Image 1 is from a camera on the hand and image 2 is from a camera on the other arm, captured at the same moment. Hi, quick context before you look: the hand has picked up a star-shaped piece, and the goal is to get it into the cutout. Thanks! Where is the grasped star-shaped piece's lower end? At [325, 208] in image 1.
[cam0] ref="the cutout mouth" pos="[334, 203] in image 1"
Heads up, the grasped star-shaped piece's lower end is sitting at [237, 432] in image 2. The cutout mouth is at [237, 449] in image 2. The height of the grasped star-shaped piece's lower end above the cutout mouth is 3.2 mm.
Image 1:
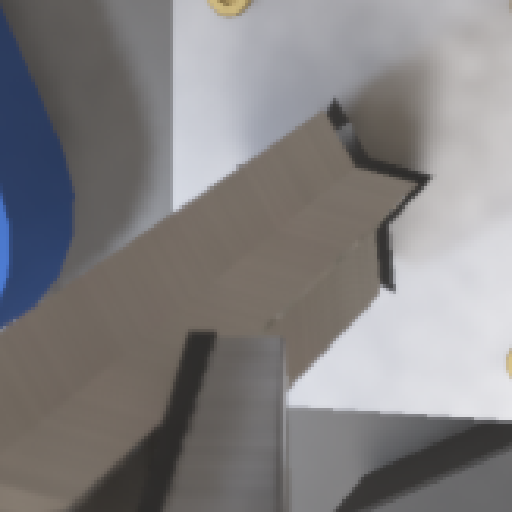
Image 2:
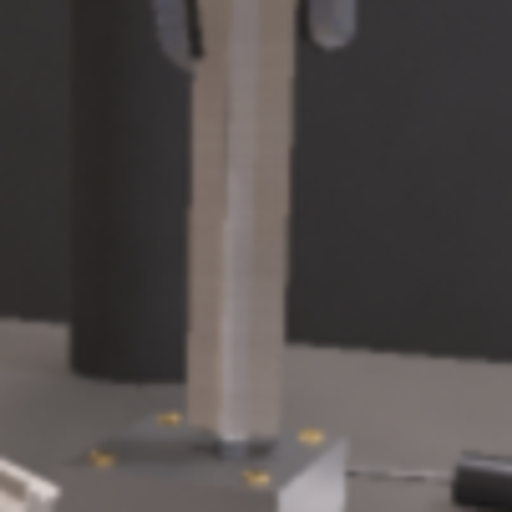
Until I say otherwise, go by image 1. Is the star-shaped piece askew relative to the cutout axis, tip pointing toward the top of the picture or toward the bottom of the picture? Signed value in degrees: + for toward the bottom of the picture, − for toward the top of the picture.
-1

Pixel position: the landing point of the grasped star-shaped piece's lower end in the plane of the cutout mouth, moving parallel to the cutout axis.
[334, 201]

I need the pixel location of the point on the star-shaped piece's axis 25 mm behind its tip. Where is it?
[249, 271]

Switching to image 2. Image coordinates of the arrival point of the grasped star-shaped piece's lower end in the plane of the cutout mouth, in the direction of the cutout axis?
[236, 449]

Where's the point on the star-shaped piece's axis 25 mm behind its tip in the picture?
[241, 289]

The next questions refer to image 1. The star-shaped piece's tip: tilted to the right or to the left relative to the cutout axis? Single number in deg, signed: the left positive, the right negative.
1

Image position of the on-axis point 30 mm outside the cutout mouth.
[238, 275]

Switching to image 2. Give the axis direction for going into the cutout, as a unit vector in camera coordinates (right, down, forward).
[-0.02, 0.96, 0.29]

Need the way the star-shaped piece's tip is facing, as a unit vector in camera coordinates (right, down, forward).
[-0.02, 0.96, 0.28]

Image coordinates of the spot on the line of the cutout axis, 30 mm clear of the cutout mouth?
[243, 278]

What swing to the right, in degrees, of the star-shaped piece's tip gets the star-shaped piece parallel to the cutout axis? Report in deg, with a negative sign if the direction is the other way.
0

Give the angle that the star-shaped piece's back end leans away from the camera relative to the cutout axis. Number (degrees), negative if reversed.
1
